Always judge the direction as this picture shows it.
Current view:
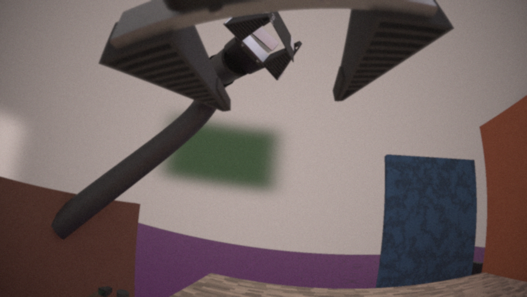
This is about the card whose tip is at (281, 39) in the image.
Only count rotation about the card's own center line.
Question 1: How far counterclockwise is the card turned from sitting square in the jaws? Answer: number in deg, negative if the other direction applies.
-12
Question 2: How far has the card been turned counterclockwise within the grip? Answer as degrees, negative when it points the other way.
-12
